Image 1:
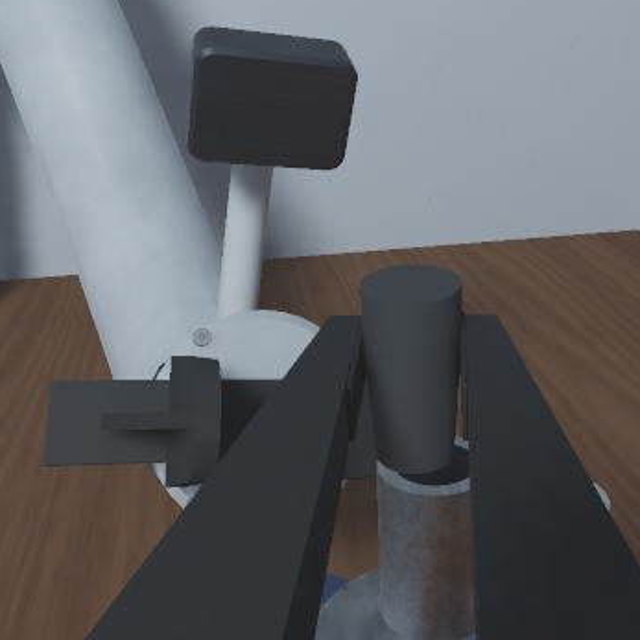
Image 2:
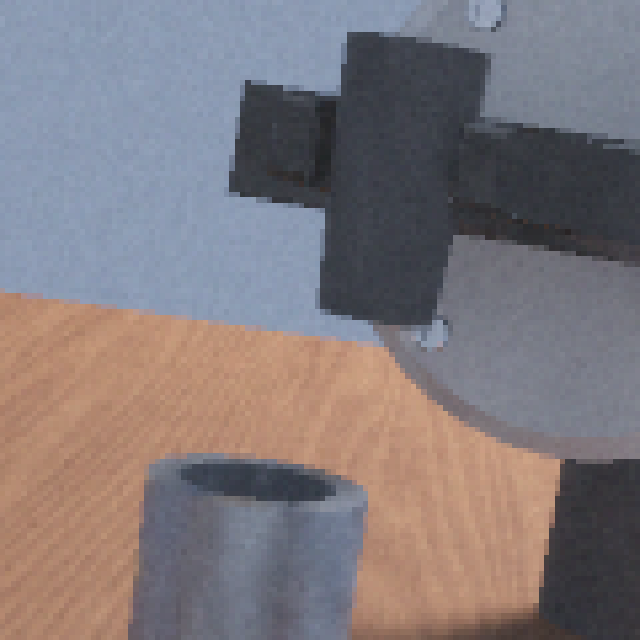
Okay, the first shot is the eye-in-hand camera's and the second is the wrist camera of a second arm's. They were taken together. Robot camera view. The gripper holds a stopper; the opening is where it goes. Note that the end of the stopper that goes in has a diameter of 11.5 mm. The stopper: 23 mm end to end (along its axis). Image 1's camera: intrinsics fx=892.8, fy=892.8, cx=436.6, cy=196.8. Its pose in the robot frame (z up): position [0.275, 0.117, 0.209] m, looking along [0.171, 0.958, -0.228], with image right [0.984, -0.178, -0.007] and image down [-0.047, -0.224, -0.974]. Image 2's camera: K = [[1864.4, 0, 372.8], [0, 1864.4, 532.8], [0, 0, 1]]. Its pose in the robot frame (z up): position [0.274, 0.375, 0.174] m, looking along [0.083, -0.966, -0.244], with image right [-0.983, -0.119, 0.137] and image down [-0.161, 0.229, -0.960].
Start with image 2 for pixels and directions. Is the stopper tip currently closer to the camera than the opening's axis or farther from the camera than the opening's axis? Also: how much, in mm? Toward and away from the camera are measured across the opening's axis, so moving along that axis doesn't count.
Farther, 16 mm
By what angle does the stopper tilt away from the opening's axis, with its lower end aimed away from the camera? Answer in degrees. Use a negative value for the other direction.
-3.4
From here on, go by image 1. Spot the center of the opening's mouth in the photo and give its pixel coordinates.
(435, 463)
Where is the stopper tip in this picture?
(415, 451)
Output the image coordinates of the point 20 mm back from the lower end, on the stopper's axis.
(411, 304)
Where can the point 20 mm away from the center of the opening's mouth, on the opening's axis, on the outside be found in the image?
(434, 336)
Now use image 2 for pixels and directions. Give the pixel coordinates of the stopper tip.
(374, 318)
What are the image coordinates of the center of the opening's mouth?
(258, 481)
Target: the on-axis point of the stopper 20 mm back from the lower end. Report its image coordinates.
(413, 79)
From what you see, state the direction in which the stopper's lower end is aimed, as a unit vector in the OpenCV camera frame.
[-0.16, 0.97, 0.18]
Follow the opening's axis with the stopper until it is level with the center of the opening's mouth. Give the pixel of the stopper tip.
(355, 452)
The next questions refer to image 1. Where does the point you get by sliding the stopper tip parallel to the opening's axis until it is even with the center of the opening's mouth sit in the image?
(416, 533)
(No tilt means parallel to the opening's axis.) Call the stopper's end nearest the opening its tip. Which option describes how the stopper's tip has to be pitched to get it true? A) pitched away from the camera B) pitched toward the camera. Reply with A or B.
B
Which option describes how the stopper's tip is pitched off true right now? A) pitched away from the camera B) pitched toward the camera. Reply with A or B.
A
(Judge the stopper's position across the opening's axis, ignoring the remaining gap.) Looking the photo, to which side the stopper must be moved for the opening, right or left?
Right
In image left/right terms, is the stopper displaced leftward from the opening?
Yes
